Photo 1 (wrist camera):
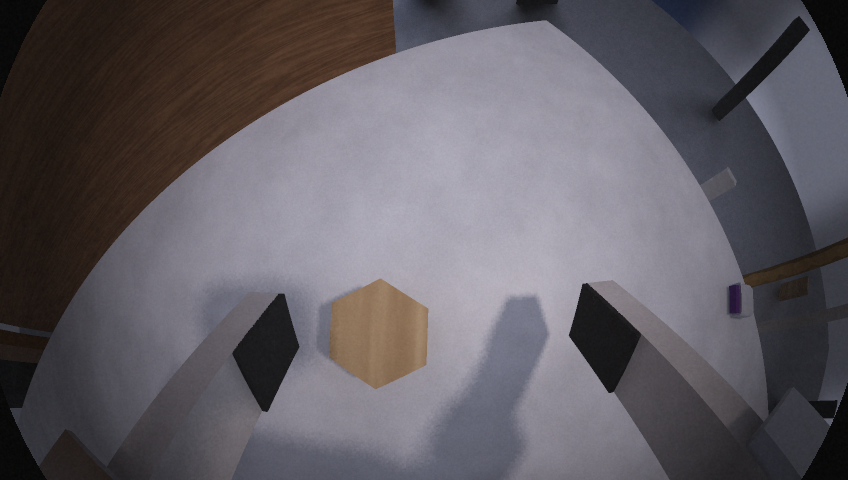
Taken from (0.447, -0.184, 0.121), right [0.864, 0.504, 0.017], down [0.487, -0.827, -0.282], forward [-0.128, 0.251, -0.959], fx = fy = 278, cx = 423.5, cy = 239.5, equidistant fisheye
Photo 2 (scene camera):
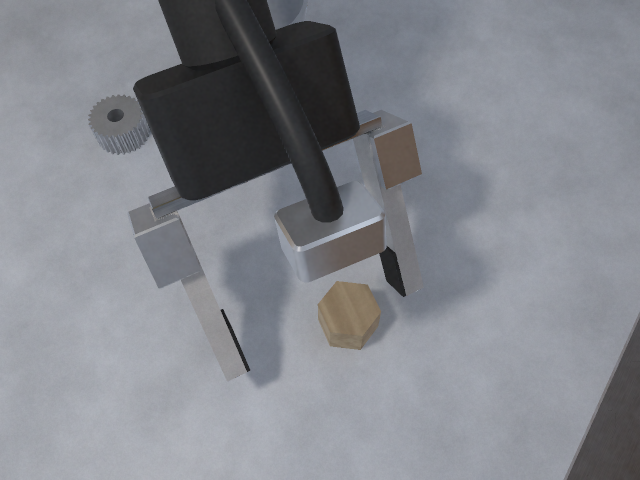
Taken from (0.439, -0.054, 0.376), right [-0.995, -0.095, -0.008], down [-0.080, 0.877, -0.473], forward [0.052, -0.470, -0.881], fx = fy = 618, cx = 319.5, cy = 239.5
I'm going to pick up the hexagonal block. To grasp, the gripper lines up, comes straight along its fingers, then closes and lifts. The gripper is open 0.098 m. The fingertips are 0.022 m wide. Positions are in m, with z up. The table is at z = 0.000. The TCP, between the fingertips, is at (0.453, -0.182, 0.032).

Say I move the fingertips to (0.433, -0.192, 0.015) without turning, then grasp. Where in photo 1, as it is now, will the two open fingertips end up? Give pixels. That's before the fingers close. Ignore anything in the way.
(263, 312) and (504, 311)

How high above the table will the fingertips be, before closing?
0.015 m

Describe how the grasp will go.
It's held firmly, and lifts cleanly.

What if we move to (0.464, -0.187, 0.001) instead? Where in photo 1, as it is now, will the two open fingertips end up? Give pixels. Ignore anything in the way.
(338, 345) and (556, 334)

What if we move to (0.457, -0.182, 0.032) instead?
(301, 328) and (583, 315)

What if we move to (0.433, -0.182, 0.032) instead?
(254, 289) and (531, 285)

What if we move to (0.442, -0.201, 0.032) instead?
(247, 345) and (529, 346)

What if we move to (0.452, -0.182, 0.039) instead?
(280, 318) and (583, 308)

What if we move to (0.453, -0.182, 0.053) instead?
(259, 319) and (611, 306)
